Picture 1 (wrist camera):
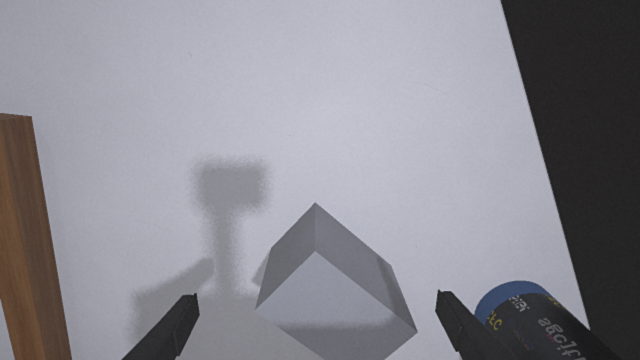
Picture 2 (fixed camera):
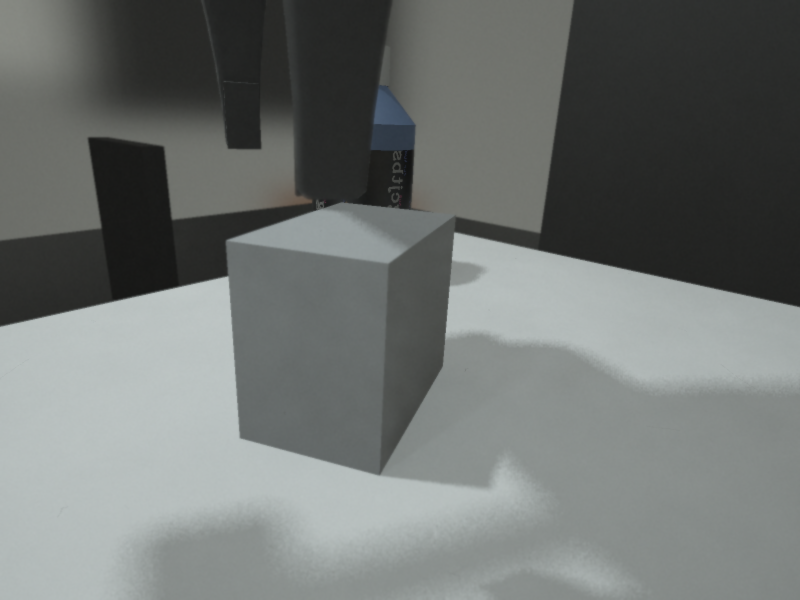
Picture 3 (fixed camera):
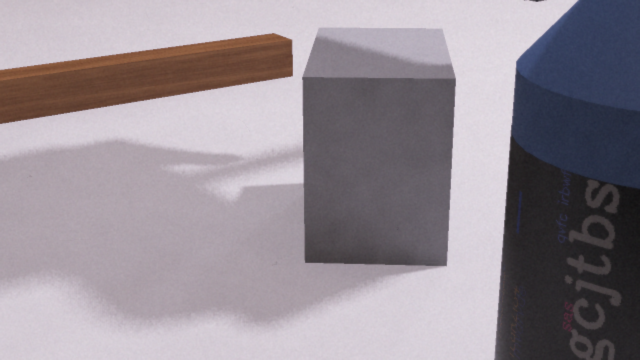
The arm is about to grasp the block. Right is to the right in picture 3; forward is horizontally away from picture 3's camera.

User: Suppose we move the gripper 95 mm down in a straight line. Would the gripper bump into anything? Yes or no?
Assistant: Yes
